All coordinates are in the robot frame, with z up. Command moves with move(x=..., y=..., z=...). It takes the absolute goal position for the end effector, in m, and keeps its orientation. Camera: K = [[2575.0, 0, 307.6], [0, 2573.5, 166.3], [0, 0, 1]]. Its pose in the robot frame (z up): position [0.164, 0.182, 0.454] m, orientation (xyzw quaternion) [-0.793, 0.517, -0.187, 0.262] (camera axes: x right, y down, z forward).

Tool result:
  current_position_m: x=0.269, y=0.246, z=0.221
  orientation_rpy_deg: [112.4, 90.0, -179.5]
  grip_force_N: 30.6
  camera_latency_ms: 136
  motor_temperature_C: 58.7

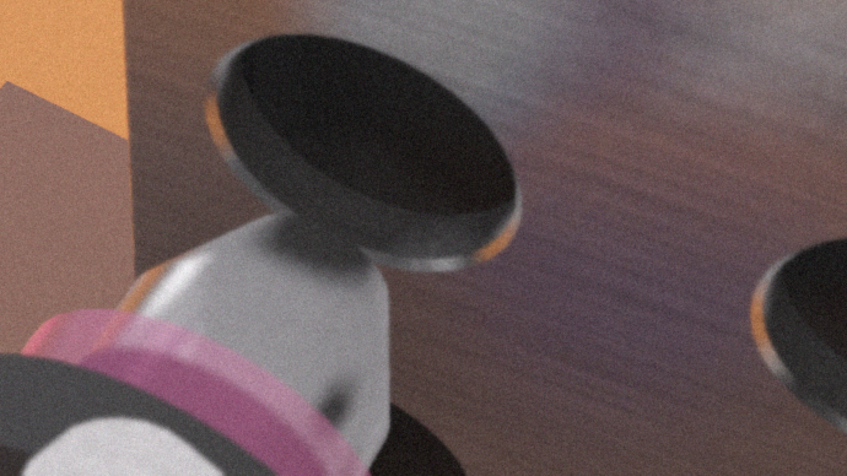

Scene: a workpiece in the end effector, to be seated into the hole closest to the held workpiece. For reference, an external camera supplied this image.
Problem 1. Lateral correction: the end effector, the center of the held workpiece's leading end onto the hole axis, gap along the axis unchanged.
move(x=0.269, y=0.246, z=0.227)
